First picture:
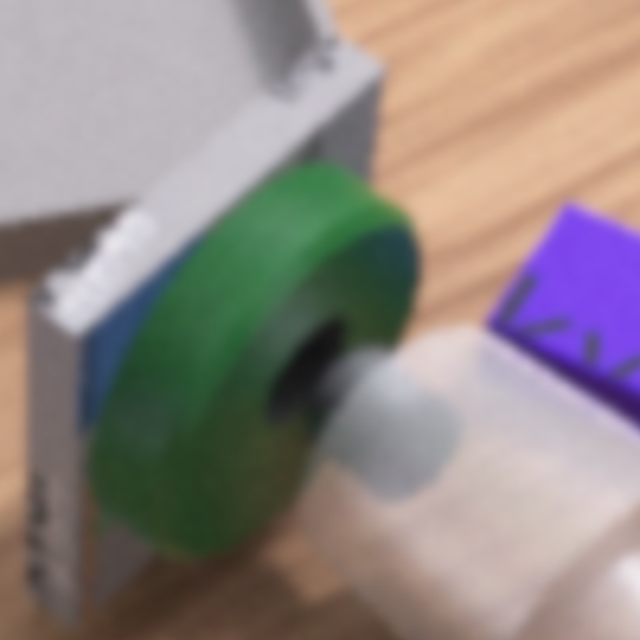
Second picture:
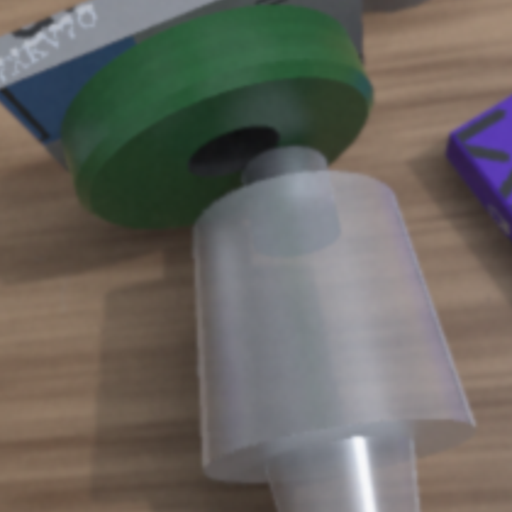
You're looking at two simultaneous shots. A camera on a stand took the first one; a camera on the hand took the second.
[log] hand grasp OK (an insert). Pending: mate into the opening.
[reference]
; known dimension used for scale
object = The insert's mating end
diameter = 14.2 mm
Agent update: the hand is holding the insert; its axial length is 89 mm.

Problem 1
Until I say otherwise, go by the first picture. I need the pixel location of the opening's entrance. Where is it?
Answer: (306, 370)

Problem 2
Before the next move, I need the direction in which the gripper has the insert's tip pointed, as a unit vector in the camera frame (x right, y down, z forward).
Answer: [-0.59, -0.57, 0.58]

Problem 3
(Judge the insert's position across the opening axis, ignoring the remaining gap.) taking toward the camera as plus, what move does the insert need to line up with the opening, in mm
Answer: +11.9 mm

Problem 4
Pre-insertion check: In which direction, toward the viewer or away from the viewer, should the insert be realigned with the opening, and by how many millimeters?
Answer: Toward the viewer, 11.9 mm

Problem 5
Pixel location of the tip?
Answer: (346, 394)

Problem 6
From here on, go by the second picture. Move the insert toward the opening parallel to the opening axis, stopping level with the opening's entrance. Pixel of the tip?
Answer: (280, 159)

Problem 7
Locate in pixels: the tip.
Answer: (283, 167)

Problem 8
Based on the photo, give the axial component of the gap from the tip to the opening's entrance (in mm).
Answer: 1.6 mm

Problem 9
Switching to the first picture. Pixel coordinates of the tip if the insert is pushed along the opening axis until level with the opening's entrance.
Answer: (336, 388)

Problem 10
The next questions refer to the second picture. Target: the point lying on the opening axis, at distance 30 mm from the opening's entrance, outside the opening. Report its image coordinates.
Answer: (301, 329)

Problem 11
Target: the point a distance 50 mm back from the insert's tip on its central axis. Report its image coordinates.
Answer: (342, 475)

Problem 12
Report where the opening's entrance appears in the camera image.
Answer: (234, 152)

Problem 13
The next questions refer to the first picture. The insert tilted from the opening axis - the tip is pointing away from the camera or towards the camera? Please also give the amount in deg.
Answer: away, 11 deg

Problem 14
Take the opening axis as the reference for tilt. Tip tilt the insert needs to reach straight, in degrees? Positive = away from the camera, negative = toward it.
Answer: -11°

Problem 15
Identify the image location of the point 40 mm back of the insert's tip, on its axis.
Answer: (574, 585)

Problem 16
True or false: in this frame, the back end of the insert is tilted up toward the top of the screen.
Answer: False

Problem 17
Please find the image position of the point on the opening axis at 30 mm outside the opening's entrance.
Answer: (507, 507)

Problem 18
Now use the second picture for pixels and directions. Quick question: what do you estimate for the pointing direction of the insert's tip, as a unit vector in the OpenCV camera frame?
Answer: [-0.12, -0.88, 0.46]

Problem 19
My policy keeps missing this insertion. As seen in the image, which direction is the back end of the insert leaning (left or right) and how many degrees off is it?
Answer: Left, 10 degrees

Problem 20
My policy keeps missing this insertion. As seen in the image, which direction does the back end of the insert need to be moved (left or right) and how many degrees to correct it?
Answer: Right, 10 degrees

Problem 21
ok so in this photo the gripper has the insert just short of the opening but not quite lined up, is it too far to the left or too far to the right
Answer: too far to the right
